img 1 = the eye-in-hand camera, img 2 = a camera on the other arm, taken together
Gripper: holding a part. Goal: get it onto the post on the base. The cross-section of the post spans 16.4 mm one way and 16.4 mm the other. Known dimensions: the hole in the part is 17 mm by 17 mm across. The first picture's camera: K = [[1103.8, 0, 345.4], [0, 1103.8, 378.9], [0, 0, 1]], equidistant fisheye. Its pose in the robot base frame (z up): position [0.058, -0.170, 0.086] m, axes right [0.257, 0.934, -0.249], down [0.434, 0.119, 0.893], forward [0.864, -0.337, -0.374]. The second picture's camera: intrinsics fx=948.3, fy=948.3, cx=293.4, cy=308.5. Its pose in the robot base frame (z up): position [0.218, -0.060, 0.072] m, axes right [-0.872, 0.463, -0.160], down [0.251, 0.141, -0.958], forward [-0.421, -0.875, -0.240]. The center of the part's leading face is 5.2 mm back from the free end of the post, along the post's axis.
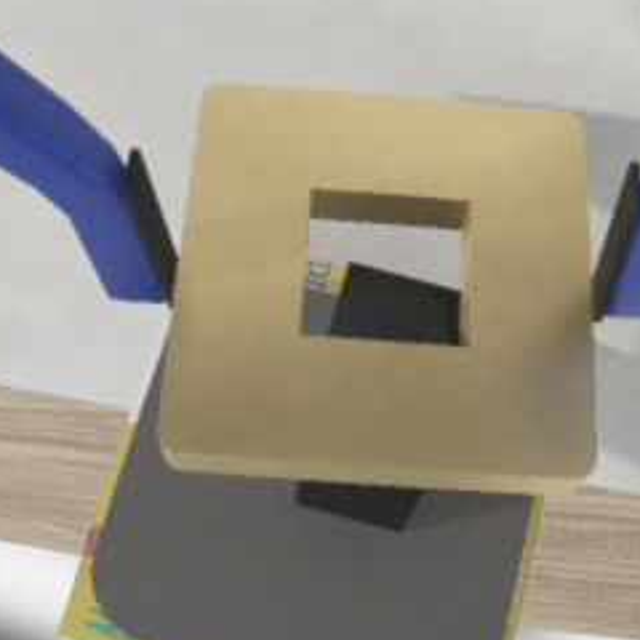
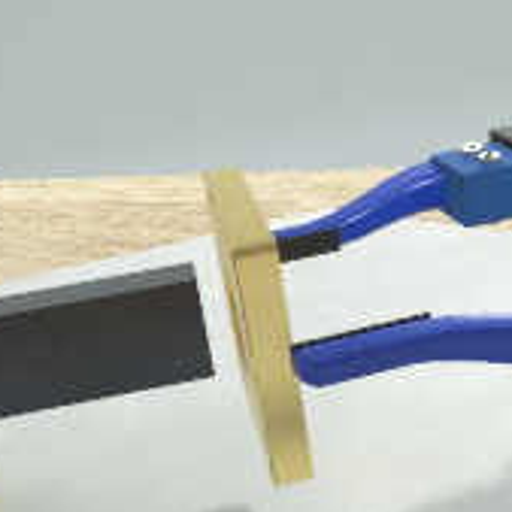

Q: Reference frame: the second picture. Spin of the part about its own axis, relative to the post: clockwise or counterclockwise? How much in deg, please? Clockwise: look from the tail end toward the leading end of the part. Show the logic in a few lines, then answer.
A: Across its leading end, its midline runs from (214, 204) to (255, 425)
Matched to the post, that would run from (211, 199) to (258, 435)
So it's rolled about 11° counterclockwise
Answer: Counterclockwise, 11°
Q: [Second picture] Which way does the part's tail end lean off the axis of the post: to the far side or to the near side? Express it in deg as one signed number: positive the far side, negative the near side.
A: 1
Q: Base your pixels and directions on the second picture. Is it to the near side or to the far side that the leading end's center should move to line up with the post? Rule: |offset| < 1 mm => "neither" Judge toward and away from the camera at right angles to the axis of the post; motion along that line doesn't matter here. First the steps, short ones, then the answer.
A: The second picture: leading end at (236, 321), post at (204, 316)
The first picture: leading end at (382, 293), post at (401, 342)
Let g be the gap along the axis, d the offset away from the second picture's camera, and s the offset downward in the second picture
s ≈ 1.8 mm
In the second picture it looks 5.2 mm out along the axis: 1.0 g = 5.2
In the first picture it looks -3.6 mm across the axis (right is positive): -0.98 d + 0.19 s = -3.6
Solving: g = 5.2 mm, d = 4.0 mm
Answer: Near side
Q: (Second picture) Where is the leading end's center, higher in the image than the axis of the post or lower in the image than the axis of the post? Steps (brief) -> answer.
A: Leading end at (236, 321), post at (204, 316)
Gap along the axis ≈ 5.2 mm
Pushed straight on, it lands at (206, 326)
Its miss has a component of 10.4 px toward the bottom of the picture
Scale that way ≈ 5.87 px/mm
Offset = 10.4 / 5.87 = 1.8 mm
Answer: Lower
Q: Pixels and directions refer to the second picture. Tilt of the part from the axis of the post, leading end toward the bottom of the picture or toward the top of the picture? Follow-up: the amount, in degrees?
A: Down, 1°
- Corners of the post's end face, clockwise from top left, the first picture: (348, 260), (487, 298), (457, 428), (311, 389)
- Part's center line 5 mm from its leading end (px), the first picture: (386, 272)
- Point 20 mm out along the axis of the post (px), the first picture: (428, 258)
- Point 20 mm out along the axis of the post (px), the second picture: (320, 294)
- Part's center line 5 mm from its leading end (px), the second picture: (264, 315)
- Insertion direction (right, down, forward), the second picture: [-0.98, 0.19, -0.09]
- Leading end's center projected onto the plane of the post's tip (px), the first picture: (377, 313)
